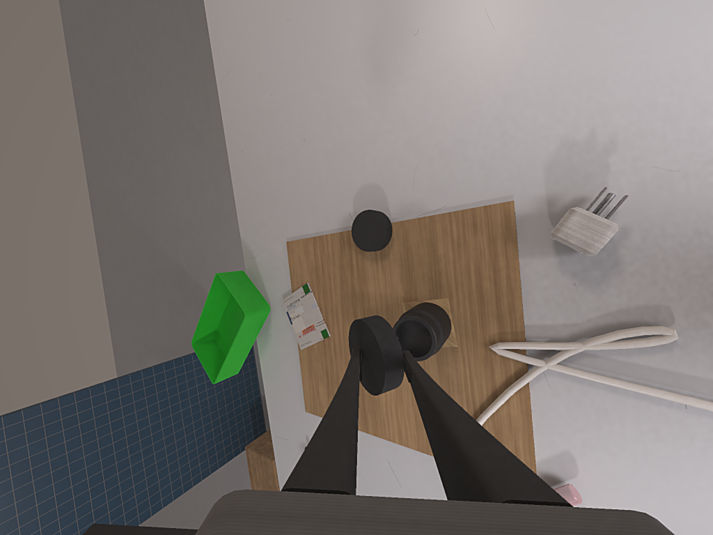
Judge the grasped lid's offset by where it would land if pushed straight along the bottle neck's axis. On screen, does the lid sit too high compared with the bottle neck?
Yes
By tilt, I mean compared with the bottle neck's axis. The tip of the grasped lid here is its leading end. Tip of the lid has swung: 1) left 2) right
2
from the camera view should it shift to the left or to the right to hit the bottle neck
to the left
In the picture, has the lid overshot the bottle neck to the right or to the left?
It has overshot to the right.
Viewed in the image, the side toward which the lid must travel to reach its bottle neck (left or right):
Left
